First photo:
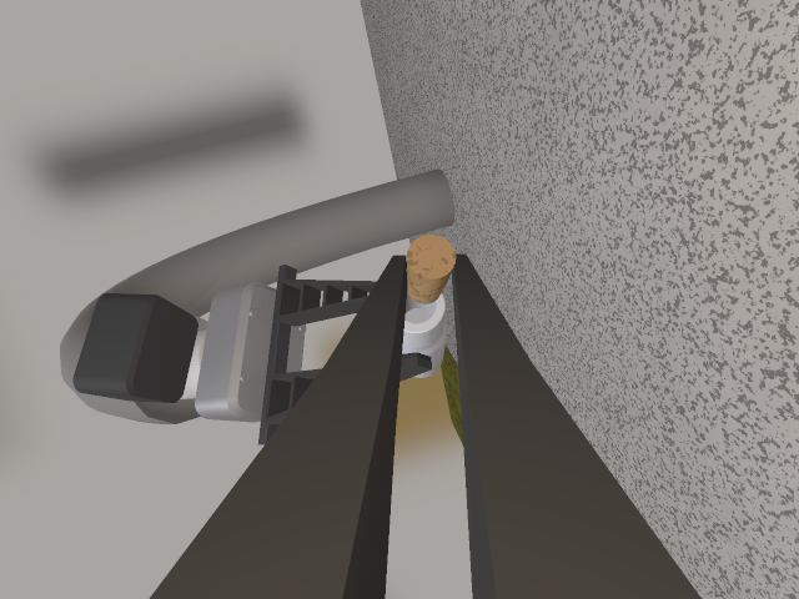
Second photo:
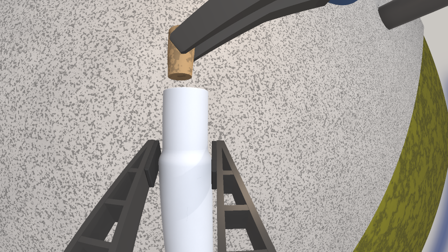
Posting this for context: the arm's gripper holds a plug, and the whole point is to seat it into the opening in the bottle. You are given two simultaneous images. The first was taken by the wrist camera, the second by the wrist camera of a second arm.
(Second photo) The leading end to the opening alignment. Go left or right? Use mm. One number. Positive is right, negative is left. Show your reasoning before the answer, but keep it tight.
Leading end at [179, 76], opening at [185, 91]
Gap along the axis ≈ 7.6 mm
Pushed straight in, it lands at [179, 92]
Its miss has a component of 6.3 px left
Scale that way ≈ 2.1 px/mm
Offset = 6.3 / 2.1 = 3.0 mm
Answer: 3.0
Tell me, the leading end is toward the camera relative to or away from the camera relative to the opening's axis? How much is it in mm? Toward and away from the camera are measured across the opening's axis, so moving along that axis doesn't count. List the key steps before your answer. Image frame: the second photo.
The second photo: leading end at [179, 76], opening at [185, 91]
The first photo: leading end at [424, 288], opening at [416, 304]
Let g be the gap along the axis, d the offset away from the second photo's camera, and s the offset to the right in the second photo
s ≈ -3.0 mm
In the second photo it looks 6.9 mm out along the axis: 0.99 g - 0.16 d = 6.9
In the first photo it looks 3.3 mm across the axis (right is positive): 1.0 d + 0.08 s = 3.3
Solving: g = 7.5 mm, d = 3.5 mm
Answer: away, 3.5 mm
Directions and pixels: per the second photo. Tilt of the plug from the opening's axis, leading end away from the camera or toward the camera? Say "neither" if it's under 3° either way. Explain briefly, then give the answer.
Leading end at [179, 76]
10 mm back along its center line: [180, 58]
If it were straight, that would be at [180, 57]
The difference has a component of 0.6 px away from the camera
At about 0.62 px/mm, that's 0.6 / 0.62 = 1.0 mm
Its back end leans asin(1.0 / 10) = 6° that way, so its leading end points toward the camera
Answer: toward
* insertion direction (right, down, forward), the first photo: [0.07, 0.34, 0.94]
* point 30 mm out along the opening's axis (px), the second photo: [188, 32]
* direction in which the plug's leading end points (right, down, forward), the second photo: [0.01, 1.00, -0.09]
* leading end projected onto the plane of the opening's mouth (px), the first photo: [424, 295]
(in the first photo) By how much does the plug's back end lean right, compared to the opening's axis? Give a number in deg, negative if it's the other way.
5
